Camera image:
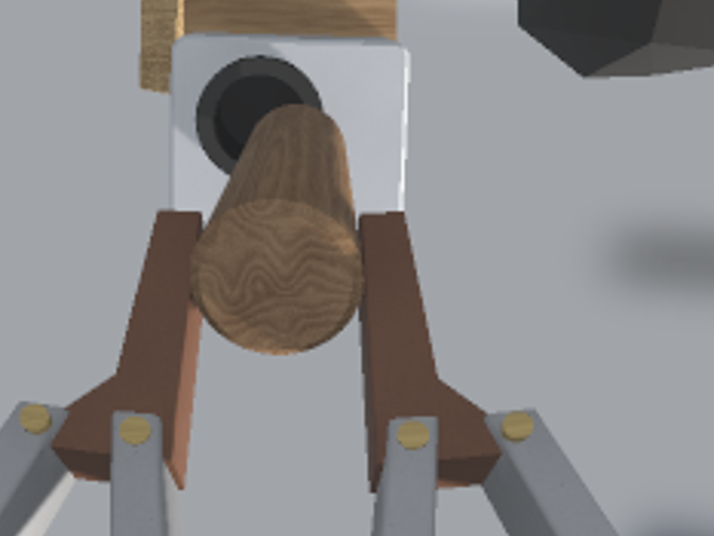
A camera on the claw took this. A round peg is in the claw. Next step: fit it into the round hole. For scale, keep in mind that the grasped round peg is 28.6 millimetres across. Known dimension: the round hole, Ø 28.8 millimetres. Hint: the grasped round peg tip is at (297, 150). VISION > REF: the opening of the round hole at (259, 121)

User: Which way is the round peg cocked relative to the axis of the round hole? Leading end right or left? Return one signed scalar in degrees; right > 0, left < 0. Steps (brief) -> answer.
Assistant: Leading end at (297, 150)
50 mm back along its center line: (289, 197)
If it were straight, that would be at (301, 193)
The difference has a component of 11.6 px left
At about 4.41 px/mm, that's 11.6 / 4.41 = 2.6 mm
Its tail end leans asin(2.6 / 50) = 3° that way, so its leading end points right
Answer: 3

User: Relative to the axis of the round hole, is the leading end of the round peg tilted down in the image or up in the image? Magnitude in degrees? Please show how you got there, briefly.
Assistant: Leading end at (297, 150)
50 mm back along its center line: (289, 197)
If it were straight, that would be at (301, 193)
The difference has a component of 4.3 px down in the image
At about 4.17 px/mm, that's 4.3 / 4.17 = 1.0 mm
Its tail end leans asin(1.0 / 50) = 1° that way, so its leading end points up in the image
Answer: 1° up

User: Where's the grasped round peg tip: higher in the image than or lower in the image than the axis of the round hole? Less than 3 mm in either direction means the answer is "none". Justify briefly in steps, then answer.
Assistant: Leading end at (297, 150), round hole at (259, 121)
Gap along the axis ≈ 5.7 mm
Pushed straight in, it lands at (296, 146)
Its miss has a component of 24.8 px down in the image
Scale that way ≈ 3.22 px/mm
Offset = 24.8 / 3.22 = 7.7 mm
Answer: lower

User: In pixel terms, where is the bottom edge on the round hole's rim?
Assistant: (260, 167)

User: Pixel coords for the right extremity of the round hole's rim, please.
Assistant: (307, 121)

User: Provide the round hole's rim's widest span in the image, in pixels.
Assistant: 95

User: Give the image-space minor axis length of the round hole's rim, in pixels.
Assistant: 92

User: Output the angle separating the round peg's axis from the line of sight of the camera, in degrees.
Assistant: 13
